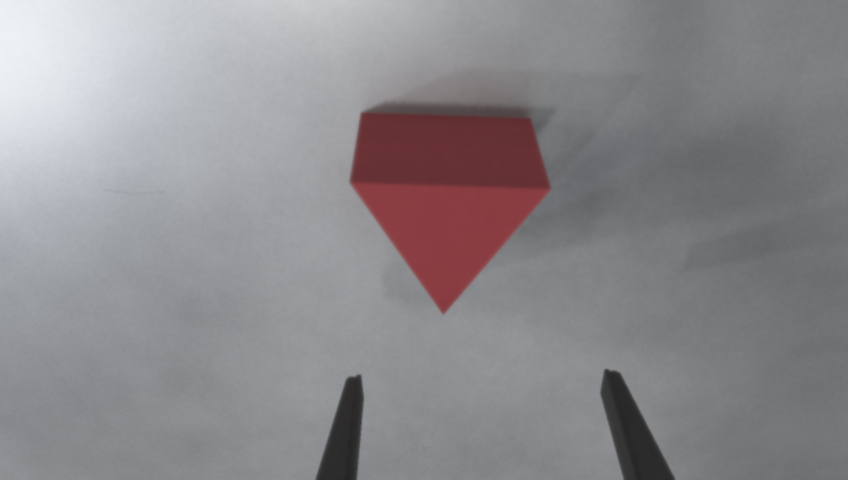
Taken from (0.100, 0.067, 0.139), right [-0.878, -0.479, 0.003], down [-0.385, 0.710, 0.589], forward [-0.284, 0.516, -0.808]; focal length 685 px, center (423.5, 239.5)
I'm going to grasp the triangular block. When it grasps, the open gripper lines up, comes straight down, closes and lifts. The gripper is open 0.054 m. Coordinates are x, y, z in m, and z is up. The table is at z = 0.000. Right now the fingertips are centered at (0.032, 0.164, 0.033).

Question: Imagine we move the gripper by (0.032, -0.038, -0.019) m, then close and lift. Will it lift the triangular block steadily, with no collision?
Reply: Yes

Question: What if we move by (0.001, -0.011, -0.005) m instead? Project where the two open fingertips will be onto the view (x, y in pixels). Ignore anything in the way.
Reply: (381, 337) and (624, 332)
